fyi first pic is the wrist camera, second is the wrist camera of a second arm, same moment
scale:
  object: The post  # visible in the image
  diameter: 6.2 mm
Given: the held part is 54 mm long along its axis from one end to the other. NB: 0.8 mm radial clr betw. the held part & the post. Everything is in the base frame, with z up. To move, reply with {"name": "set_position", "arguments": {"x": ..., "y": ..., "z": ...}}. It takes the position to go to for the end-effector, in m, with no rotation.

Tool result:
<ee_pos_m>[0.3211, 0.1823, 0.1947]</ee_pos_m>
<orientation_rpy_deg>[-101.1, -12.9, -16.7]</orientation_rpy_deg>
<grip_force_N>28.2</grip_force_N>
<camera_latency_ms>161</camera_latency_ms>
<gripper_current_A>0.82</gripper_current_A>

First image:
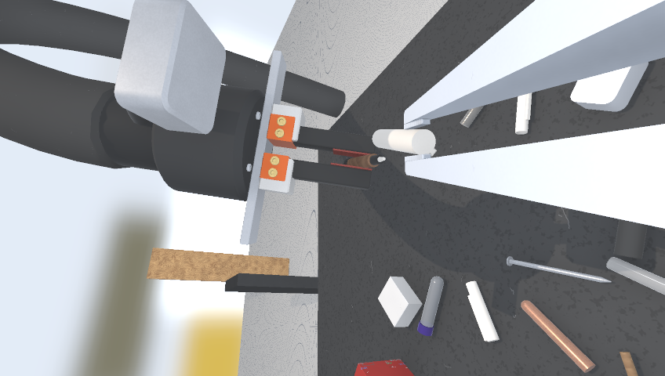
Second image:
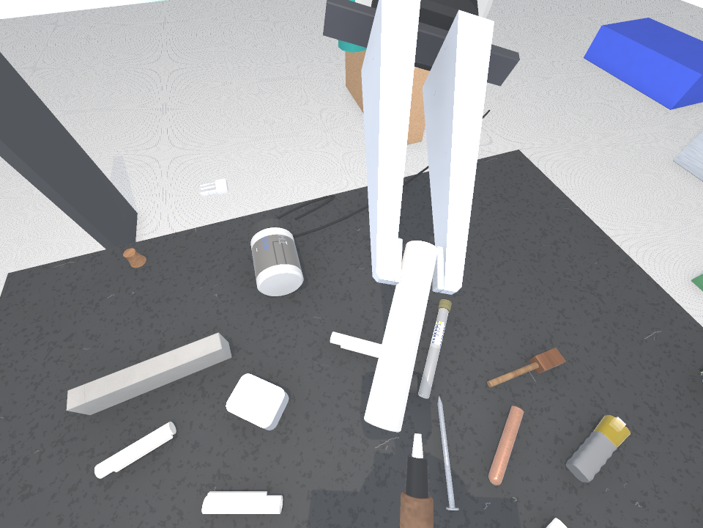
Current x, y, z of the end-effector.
[0.3211, 0.1823, 0.1947]
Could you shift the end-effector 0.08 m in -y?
{"name": "set_position", "arguments": {"x": 0.3211, "y": 0.1023, "z": 0.1947}}
